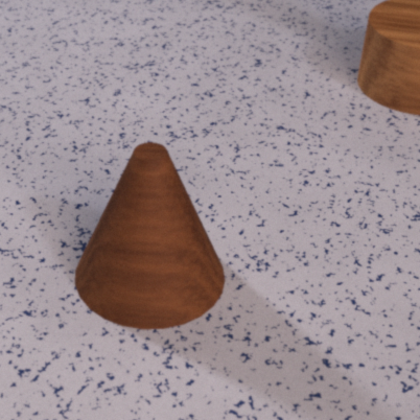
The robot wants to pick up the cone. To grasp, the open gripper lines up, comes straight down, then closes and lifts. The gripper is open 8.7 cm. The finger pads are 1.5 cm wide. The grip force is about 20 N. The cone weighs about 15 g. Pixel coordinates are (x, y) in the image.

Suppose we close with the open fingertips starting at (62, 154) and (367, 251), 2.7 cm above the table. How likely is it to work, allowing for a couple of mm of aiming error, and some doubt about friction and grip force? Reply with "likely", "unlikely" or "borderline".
borderline
